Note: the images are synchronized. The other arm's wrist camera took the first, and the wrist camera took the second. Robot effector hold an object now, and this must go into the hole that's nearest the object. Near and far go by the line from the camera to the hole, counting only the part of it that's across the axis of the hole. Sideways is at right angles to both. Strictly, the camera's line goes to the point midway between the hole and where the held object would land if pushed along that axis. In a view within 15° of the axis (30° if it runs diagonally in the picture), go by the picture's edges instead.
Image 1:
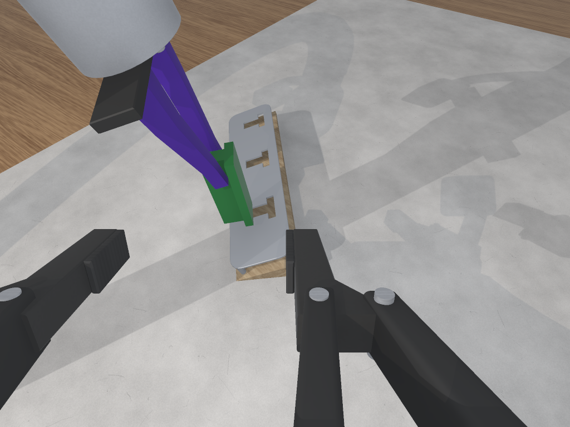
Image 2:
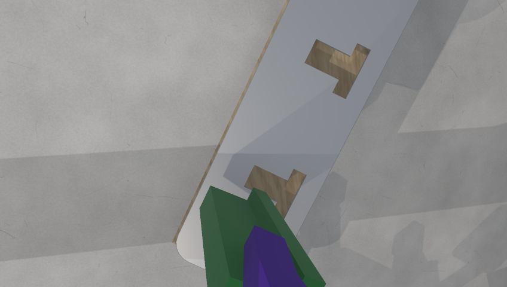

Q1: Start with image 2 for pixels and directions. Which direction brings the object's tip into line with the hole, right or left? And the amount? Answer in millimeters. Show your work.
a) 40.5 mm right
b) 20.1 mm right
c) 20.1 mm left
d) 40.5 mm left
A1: Tip at x=230, y=206, hole at x=272, y=186
Gap along the axis ≈ 16.1 mm
Pushed straight in, it lands at x=232, y=196
Its miss has a component of 40.0 px left
Scale that way ≈ 1.99 px/mm
Offset = 40.0 / 1.99 = 20.1 mm
So: b
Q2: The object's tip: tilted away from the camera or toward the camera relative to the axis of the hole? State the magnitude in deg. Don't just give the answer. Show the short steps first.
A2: If it were straight, the object would be seen about 18° from end-on
It's seen about 24° from end-on
Its tail end leans 24 - 18 = 6° away from the camera, so its tip points toward the camera
So: toward, 6°
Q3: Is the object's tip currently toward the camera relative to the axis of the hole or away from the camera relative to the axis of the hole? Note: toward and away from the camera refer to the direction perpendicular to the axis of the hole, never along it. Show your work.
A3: Image 2: tip at x=230, y=206, hole at x=272, y=186
Image 1: tip at x=238, y=216, hole at x=261, y=209
Let g be the gap along the axis, d the offset away from image 2's camera, and s the offset to the right in image 2
s ≈ -20.1 mm
In image 2 it looks 4.6 mm out along the axis: 0.26 g + 0.94 d + 0.22 s = 4.6
In image 1 it looks 6.1 mm out along the axis: 0.69 g - 0.72 d + 0.06 s = 6.1
Solving: g = 16.0 mm, d = 5.2 mm
So: away
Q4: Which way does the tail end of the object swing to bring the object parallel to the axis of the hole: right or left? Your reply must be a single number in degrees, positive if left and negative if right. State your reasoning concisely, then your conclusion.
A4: Tip at x=230, y=206
30 mm back along its center line: x=240, y=238
If it were straight, that would be at x=224, y=232
The difference has a component of 15.2 px right
At about 2.7 px/mm, that's 15.2 / 2.7 = 5.6 mm
Its tail end leans asin(5.6 / 30) = 11° that way, so its tip points left
So: +11
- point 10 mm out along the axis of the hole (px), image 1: x=257, y=203
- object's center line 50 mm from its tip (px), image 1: x=223, y=175
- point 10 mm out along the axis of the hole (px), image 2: x=273, y=192
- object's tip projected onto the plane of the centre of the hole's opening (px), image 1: x=246, y=226
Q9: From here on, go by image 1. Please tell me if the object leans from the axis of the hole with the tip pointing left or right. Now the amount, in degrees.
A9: left, 11°
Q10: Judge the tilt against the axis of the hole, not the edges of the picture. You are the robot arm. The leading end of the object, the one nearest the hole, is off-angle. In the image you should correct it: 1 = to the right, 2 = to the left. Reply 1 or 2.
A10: 1
